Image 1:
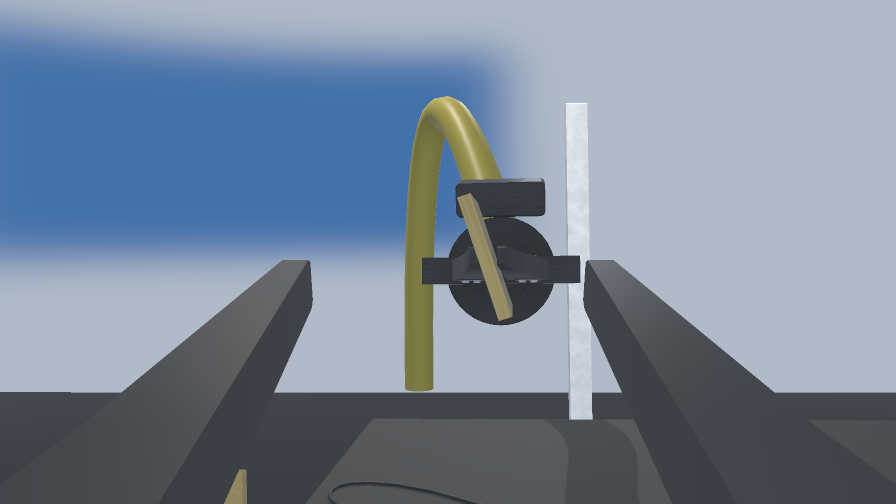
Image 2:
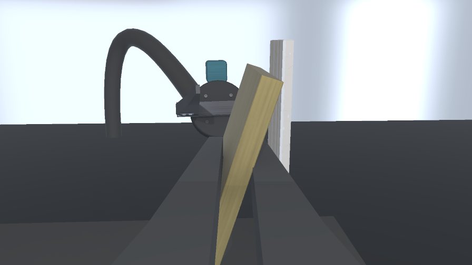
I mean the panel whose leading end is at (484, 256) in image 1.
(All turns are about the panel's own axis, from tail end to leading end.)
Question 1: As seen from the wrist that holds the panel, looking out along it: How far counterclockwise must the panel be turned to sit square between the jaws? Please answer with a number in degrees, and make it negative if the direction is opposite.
+18
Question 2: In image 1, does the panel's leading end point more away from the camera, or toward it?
toward
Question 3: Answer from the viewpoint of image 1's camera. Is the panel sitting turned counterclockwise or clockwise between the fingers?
counterclockwise
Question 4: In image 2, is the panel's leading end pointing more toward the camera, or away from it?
away
